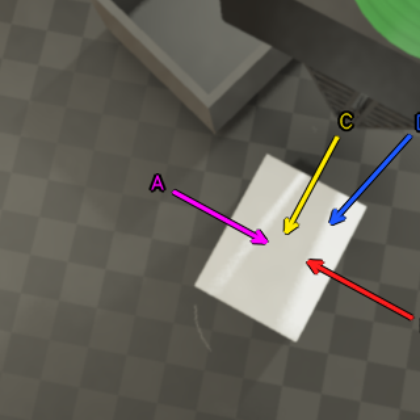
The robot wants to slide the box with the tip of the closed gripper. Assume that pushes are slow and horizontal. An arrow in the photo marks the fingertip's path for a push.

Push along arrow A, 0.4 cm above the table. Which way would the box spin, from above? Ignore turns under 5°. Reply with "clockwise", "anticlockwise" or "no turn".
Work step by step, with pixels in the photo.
The push goes from (174, 192) to (264, 241).
In the photo, it goes mostly right.
The center of mass is at (279, 246).
The push's line passes through the center of mass.
Pushing right, through the center of mass, slides it with almost no turn.
Answer: no turn
